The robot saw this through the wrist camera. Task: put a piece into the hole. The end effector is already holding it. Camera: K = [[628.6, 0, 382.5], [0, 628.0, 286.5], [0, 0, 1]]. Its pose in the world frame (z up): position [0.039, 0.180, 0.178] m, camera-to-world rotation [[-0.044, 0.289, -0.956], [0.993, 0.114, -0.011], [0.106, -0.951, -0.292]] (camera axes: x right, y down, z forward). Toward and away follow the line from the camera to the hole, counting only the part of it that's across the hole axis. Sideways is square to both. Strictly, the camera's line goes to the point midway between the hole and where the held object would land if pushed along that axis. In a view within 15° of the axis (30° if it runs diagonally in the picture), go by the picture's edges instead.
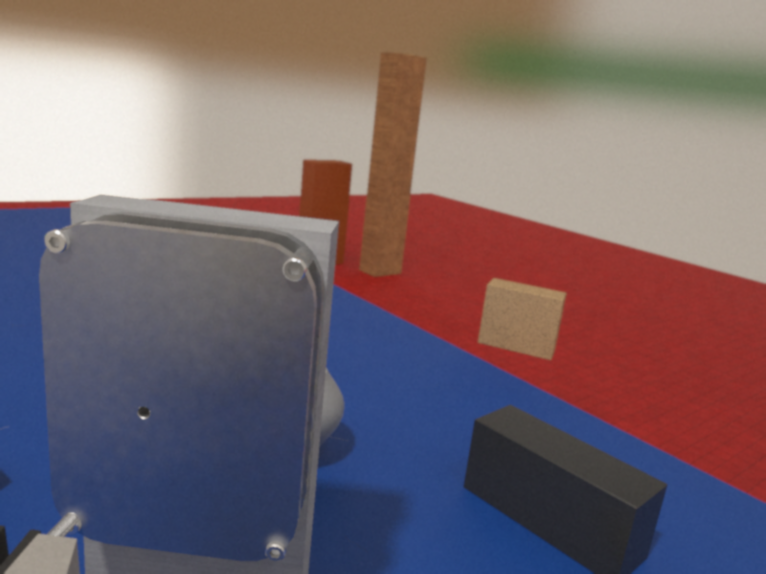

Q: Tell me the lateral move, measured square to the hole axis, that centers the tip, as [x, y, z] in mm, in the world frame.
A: [0.0, 0.1, 5.8]

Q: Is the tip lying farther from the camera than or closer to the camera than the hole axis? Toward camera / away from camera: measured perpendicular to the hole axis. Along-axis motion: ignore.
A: farther

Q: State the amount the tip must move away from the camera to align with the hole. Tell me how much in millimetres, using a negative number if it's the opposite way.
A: -4.8

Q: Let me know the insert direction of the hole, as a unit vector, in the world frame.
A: [-1.00, 0.01, 0.00]

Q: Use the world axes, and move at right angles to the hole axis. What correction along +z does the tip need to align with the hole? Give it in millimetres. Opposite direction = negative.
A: 5.8

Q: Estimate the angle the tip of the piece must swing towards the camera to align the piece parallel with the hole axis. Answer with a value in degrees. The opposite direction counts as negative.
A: 8

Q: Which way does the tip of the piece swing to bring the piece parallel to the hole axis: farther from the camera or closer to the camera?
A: closer

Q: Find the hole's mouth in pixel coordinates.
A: (143, 412)

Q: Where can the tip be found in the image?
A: (71, 518)

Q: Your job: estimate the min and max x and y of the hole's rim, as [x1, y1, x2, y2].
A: [137, 406, 149, 418]

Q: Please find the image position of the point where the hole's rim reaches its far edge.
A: (140, 416)

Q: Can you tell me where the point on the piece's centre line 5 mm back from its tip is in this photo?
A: (59, 531)

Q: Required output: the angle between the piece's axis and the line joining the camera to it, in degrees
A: 38°

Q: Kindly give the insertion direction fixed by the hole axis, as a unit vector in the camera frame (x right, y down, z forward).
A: [0.06, -0.29, 0.96]

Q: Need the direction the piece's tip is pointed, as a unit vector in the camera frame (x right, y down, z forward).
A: [0.00, -0.15, 0.99]

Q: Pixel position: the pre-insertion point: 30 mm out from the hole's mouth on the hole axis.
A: (87, 477)

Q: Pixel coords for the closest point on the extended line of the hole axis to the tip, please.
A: (71, 495)

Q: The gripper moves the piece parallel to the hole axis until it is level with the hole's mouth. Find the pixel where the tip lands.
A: (143, 431)
